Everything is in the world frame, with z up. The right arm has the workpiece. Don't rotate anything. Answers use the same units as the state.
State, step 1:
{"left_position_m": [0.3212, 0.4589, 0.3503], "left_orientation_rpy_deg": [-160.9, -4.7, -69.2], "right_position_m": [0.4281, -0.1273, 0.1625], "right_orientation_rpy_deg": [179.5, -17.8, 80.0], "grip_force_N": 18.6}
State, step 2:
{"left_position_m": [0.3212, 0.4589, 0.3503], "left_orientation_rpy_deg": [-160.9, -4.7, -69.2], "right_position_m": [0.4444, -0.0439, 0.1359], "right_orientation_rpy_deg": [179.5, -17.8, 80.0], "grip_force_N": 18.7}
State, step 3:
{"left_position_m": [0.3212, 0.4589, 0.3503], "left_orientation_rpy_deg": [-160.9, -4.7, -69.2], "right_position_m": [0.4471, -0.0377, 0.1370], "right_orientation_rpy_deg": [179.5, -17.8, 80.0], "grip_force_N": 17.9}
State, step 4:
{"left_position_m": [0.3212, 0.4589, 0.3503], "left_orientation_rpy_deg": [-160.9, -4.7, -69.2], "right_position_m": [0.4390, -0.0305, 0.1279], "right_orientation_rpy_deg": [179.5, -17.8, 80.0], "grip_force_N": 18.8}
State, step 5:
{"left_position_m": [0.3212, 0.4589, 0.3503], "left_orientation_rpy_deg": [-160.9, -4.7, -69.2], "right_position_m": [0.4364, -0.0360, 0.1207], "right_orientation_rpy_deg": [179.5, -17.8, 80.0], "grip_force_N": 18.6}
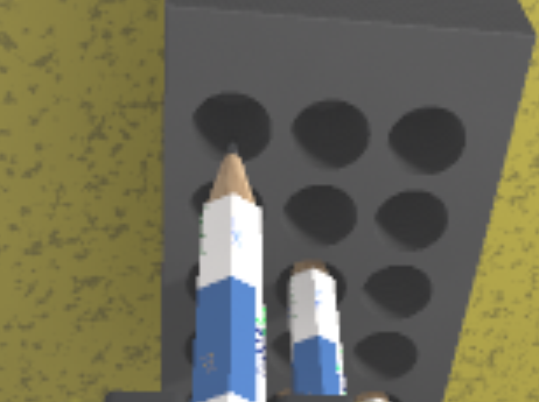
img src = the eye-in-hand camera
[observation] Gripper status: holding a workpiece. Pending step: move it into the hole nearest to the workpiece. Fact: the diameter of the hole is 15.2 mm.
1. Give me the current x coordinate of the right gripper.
0.4364 m
